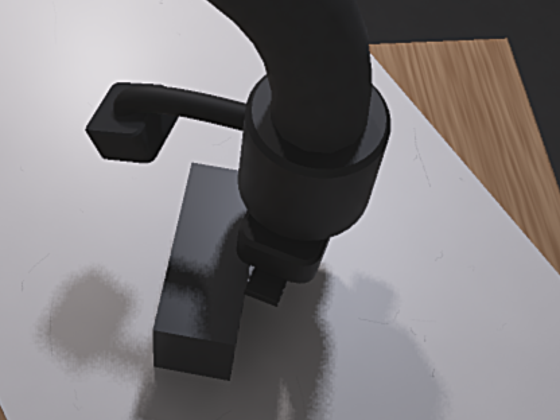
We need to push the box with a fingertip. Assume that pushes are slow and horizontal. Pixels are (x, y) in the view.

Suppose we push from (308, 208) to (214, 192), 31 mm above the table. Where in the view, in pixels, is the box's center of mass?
(210, 269)

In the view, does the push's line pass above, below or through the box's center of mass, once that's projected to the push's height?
Above it

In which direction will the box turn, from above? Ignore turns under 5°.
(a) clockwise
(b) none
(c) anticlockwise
c
